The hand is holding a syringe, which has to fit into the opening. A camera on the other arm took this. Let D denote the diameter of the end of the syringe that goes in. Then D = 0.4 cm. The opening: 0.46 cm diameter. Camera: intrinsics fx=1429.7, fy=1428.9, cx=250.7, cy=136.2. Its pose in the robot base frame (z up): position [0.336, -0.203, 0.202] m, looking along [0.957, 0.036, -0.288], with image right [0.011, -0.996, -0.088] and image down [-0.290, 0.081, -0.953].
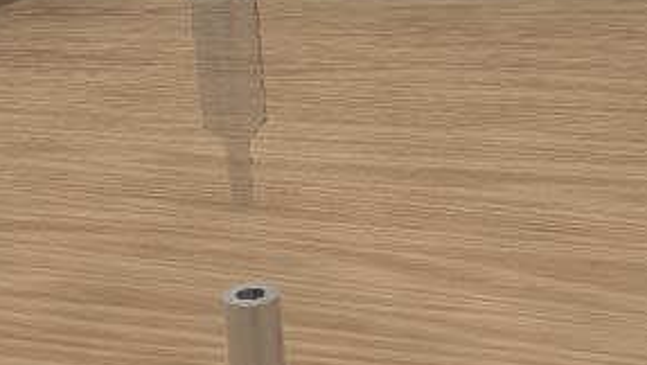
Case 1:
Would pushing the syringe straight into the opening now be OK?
Yes. It's lined up and straight, so push it straight in.
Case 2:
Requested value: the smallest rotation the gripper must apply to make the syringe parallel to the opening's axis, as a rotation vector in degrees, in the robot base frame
[0, 0, 0]
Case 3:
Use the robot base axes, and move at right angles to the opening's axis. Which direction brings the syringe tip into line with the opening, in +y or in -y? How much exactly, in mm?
0 mm
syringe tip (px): (242,204)
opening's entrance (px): (250,293)
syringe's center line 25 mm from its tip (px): (227,43)
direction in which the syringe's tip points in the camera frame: [0.09, 0.95, 0.29]
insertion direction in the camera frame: [0.09, 0.95, 0.29]
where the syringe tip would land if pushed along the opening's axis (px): (251,293)
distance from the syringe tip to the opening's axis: 0 mm
